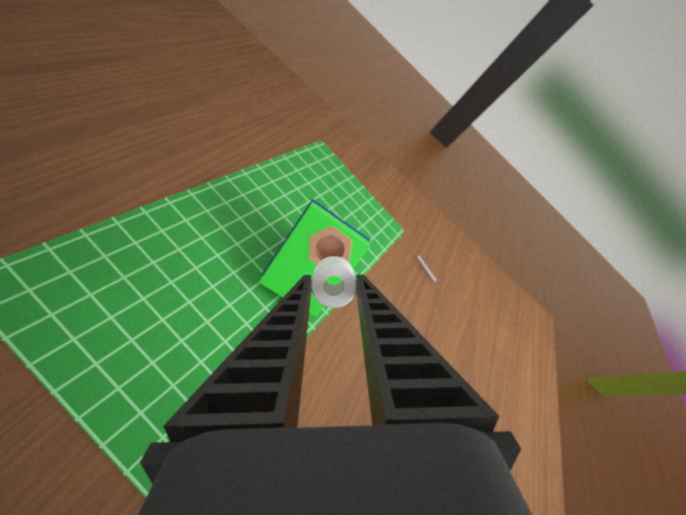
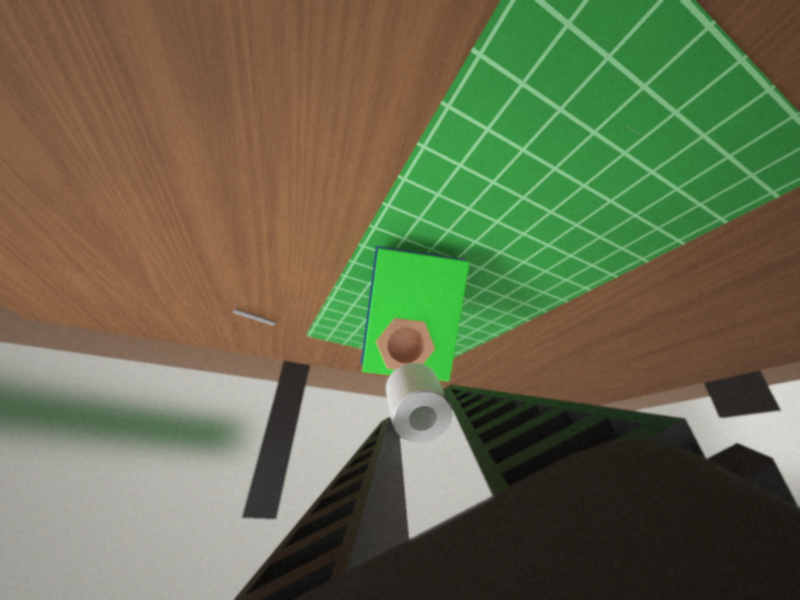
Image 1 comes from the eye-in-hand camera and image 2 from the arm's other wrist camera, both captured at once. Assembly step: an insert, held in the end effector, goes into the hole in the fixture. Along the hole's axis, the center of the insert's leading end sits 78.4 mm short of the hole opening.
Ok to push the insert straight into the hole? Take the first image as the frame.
No. Swing the insert's back end 8° away from the viewer, pivoting on its leading end. Shift the insert 4 mm to the left and 1 mm away from the viewer. Then slide it straight in.
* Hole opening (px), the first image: (329, 249)
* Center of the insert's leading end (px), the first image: (333, 276)
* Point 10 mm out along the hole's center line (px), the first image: (329, 252)
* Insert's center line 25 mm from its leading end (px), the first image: (333, 284)
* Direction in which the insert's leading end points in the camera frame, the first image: [-0.04, -0.16, 0.99]
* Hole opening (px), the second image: (405, 345)
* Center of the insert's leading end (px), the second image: (412, 386)
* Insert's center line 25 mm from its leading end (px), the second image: (421, 412)
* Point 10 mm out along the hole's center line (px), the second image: (407, 348)
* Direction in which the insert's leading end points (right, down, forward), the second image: [-0.13, -0.26, 0.96]
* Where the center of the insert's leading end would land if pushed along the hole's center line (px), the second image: (401, 348)
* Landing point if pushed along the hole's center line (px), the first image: (334, 249)
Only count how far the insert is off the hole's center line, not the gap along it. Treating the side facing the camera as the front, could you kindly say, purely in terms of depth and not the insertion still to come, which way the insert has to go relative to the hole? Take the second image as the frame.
Toward the front
